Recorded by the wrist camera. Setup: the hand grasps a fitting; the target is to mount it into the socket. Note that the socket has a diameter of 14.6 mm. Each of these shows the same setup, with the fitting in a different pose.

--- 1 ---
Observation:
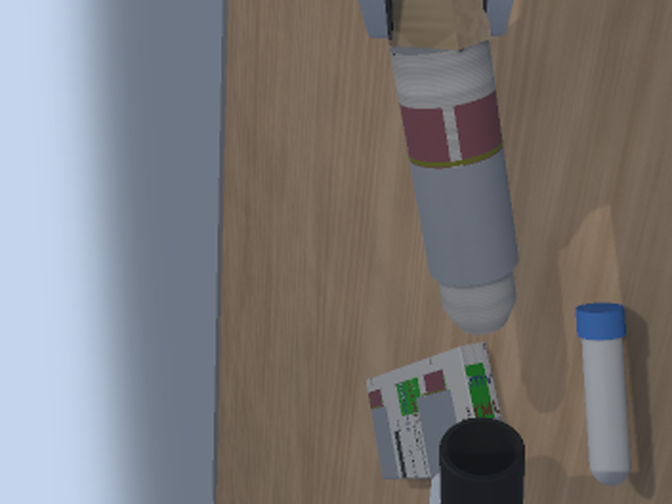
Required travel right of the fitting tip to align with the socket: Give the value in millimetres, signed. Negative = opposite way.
0.0
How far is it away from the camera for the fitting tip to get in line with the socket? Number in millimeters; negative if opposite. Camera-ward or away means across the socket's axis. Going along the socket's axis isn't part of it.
-1.7
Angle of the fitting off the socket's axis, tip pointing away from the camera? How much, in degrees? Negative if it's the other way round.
-5
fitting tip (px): [482, 320]
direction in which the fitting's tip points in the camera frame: [0.15, 0.94, 0.32]

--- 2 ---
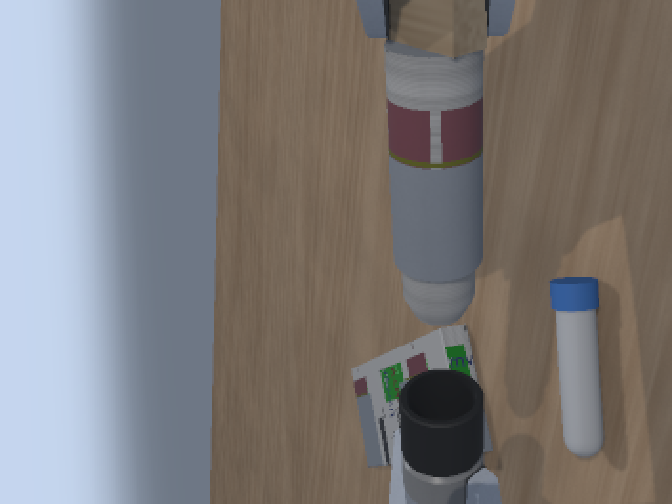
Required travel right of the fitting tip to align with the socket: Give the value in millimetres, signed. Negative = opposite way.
0.0
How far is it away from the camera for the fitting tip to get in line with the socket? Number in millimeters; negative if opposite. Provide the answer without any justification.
0.0
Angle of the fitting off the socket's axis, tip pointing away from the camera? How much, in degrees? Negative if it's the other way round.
0
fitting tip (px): [439, 311]
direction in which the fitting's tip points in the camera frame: [0.01, 0.92, 0.40]

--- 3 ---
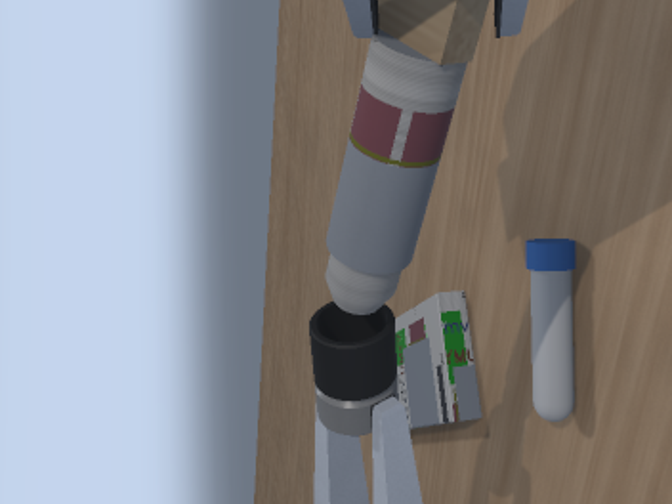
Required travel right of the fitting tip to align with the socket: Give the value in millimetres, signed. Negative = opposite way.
-1.2
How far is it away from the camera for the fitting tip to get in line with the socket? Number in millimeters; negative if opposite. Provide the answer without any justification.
4.0
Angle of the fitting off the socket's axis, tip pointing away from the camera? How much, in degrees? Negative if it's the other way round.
4
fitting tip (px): [356, 298]
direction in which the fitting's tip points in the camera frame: [-0.25, 0.88, 0.41]

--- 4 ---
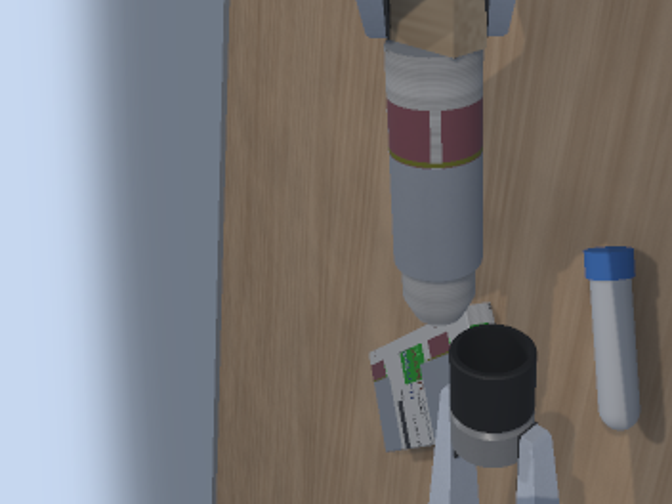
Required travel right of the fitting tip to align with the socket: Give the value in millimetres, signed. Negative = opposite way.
10.4
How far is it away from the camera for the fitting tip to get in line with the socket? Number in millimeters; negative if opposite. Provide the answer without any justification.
-1.0
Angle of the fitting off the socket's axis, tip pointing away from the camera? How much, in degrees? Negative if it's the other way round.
0
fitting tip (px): [439, 311]
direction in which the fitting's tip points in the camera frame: [0.01, 0.92, 0.40]
